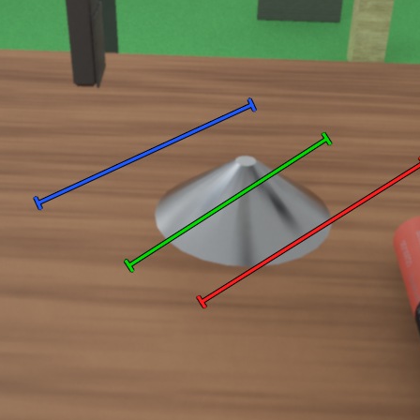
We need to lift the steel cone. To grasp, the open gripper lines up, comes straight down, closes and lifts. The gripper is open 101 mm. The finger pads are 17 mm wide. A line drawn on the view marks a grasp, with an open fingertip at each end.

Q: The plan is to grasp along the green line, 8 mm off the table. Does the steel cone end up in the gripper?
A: No
